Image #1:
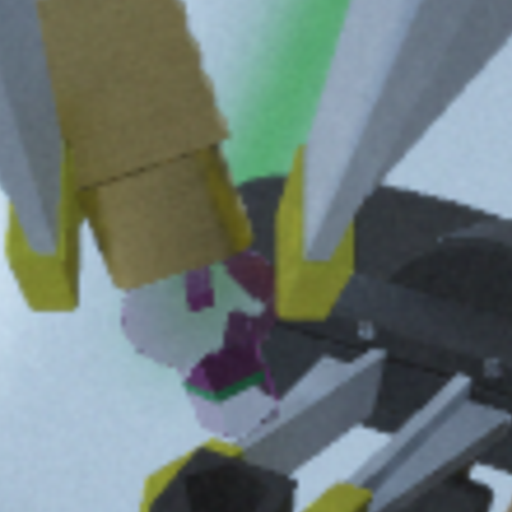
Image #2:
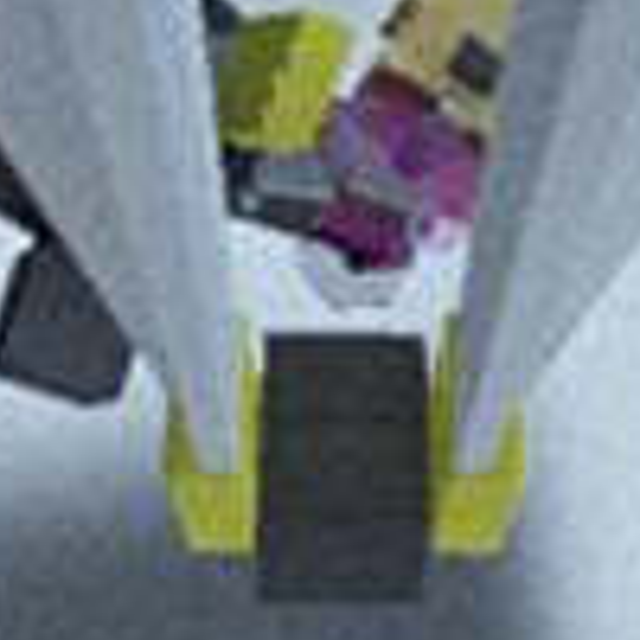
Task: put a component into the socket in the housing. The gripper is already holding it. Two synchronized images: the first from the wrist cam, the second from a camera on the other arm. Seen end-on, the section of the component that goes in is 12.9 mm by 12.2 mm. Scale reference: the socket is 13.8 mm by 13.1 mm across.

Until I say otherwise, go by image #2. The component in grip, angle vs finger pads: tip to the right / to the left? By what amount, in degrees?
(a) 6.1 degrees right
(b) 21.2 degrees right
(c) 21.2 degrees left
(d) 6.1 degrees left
c
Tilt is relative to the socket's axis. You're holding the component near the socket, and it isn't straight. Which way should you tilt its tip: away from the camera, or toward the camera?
away
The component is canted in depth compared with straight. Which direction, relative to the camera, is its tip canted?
Toward the camera
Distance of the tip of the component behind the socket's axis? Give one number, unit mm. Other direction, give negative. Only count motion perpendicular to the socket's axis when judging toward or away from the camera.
-5
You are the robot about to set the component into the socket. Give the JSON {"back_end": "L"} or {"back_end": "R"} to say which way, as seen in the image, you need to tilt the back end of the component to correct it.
{"back_end": "L"}
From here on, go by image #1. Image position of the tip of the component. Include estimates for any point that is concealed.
[243, 415]
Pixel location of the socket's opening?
[224, 492]
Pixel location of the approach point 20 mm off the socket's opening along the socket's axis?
[232, 387]
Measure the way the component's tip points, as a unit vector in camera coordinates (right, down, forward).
[0.32, 0.83, 0.46]
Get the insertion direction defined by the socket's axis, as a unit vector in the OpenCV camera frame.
[-0.04, 0.83, 0.56]
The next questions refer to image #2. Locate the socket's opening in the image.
[343, 380]
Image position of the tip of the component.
[342, 272]
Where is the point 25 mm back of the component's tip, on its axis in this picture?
[417, 147]
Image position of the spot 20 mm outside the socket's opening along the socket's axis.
[344, 248]
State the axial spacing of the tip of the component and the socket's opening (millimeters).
12
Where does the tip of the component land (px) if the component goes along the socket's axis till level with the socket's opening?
[342, 352]
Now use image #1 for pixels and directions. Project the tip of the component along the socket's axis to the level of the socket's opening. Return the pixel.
[239, 475]
